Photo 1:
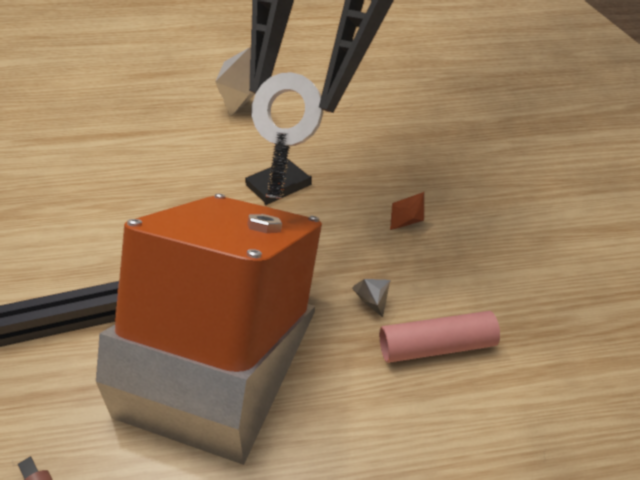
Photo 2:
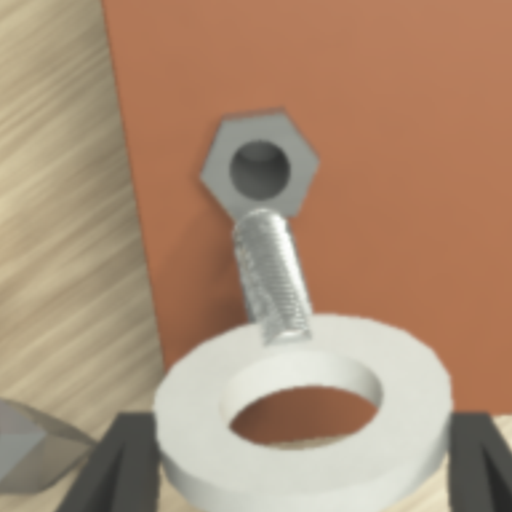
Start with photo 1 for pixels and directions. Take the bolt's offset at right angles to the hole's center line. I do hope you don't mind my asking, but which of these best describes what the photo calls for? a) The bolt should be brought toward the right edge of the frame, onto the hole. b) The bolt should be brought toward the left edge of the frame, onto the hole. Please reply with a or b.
b
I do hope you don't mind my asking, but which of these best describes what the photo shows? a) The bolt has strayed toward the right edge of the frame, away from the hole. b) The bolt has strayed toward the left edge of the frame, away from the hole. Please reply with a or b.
a
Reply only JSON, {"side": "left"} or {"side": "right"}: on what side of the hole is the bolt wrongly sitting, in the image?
{"side": "right"}
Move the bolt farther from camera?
No
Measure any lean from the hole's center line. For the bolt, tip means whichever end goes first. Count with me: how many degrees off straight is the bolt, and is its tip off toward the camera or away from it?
14 degrees, toward the camera.
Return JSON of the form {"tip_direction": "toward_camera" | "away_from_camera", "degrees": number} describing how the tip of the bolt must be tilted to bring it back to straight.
{"tip_direction": "away_from_camera", "degrees": 14}
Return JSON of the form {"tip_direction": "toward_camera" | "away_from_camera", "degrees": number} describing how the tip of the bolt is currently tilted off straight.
{"tip_direction": "toward_camera", "degrees": 14}
